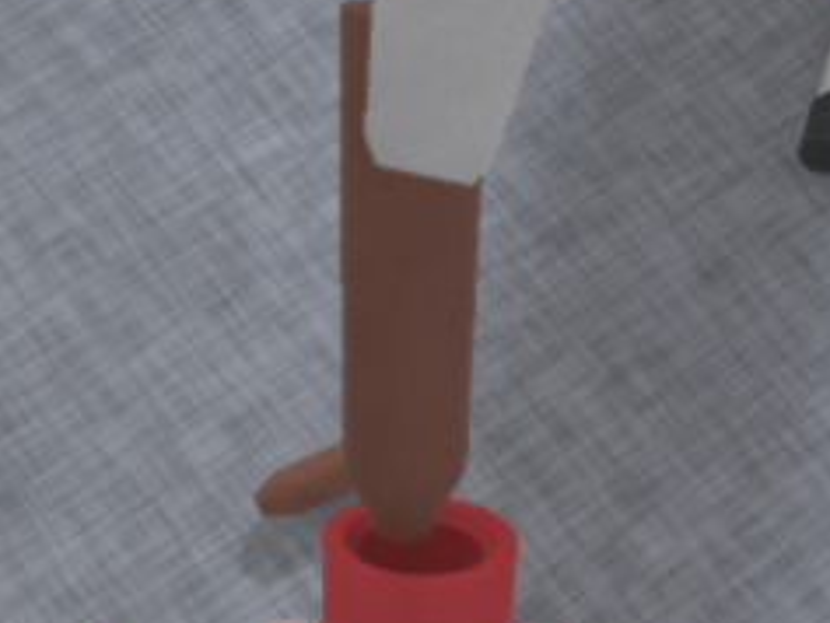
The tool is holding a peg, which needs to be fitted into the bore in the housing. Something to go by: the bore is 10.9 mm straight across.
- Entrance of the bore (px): (420, 537)
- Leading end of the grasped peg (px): (402, 529)
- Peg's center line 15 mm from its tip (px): (407, 362)
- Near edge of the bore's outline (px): (419, 568)
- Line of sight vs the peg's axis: 63°
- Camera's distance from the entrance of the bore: 11.8 cm
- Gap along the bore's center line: 0.1 mm
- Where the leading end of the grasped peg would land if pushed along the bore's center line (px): (402, 531)

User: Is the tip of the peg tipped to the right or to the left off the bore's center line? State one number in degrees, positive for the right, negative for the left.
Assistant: 0

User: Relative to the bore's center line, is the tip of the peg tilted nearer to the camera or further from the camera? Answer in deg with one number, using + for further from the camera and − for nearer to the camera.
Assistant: 0

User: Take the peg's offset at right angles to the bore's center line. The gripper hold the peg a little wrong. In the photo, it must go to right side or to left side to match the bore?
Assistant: Right side

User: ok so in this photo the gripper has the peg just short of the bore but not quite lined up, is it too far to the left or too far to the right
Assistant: too far to the left

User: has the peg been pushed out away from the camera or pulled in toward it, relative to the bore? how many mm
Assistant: pushed out away from the camera, 1.1 mm

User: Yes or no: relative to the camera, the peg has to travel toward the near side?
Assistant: Yes
